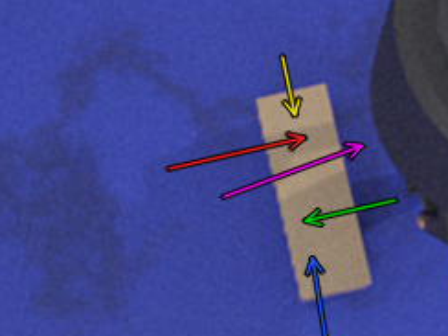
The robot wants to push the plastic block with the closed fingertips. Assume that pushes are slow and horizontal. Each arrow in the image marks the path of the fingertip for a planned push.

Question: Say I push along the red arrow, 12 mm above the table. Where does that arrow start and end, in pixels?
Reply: From (168, 168) to (303, 137)

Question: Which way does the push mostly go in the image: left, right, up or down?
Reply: right

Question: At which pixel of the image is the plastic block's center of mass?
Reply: (312, 197)

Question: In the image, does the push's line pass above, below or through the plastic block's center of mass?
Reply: Above it

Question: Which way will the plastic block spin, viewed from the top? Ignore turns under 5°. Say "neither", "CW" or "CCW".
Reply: CW
